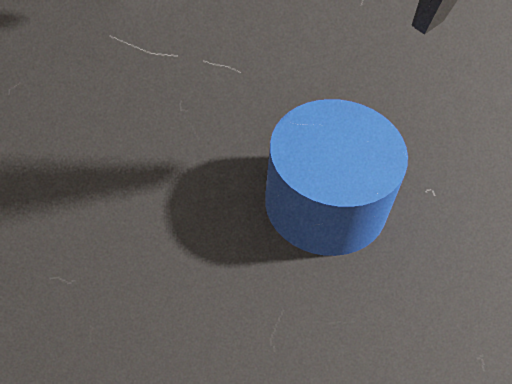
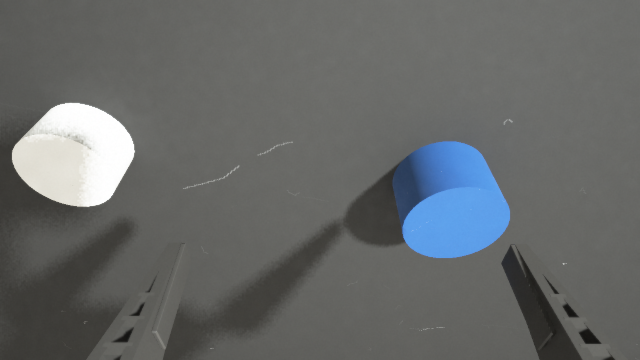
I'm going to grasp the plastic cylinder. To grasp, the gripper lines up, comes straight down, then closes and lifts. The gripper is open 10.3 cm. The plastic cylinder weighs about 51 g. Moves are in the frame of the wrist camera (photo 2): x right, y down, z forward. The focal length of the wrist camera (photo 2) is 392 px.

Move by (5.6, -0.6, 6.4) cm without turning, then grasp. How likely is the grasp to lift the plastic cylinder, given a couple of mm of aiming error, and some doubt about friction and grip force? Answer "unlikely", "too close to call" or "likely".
likely

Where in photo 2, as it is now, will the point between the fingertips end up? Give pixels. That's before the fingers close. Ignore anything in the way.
(453, 216)

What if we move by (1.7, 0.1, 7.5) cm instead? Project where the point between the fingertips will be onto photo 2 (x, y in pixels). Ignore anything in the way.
(369, 227)

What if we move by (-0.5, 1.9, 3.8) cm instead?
(328, 282)

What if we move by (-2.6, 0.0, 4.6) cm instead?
(281, 233)

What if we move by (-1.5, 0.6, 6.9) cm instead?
(308, 240)
